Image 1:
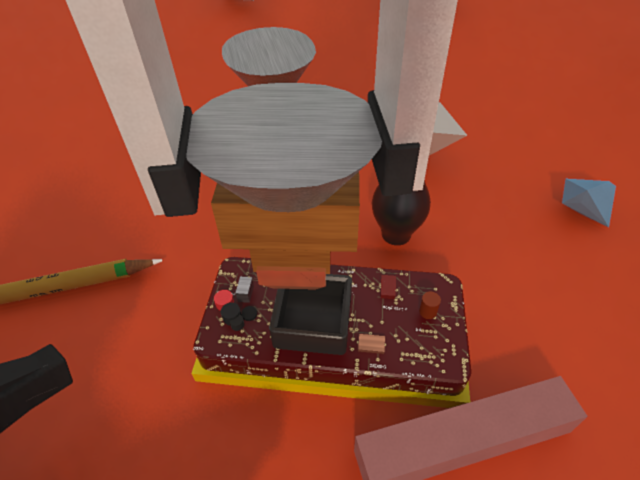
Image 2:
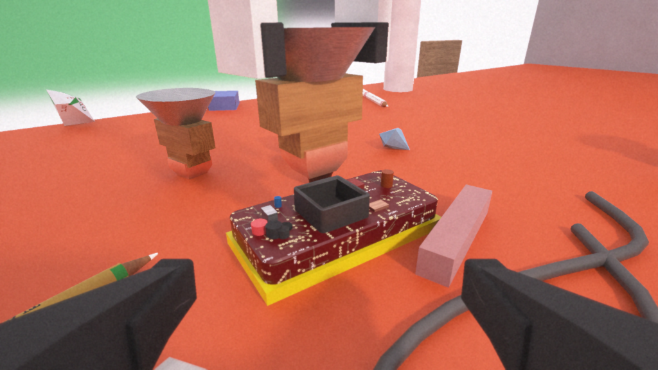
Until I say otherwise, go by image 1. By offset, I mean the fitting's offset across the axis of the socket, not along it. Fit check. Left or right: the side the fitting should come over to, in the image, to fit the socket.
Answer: Right
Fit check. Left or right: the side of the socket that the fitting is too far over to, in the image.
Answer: Left
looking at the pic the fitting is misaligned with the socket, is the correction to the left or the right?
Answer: to the right
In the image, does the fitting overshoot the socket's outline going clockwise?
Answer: No.
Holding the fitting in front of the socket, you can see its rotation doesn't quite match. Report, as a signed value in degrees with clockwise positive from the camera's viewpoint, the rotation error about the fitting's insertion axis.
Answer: -4 degrees
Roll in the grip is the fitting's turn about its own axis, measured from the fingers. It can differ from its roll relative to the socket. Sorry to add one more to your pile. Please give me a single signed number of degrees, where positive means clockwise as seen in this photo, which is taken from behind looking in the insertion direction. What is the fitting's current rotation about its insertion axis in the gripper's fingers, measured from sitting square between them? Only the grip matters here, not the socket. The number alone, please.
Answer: 9
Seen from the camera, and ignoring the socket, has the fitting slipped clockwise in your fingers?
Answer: Yes
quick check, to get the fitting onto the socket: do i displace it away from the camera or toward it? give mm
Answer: toward the camera, 6.0 mm
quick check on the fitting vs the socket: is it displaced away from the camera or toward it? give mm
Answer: away from the camera, 6.0 mm
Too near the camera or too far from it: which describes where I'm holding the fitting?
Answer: Too far from it.
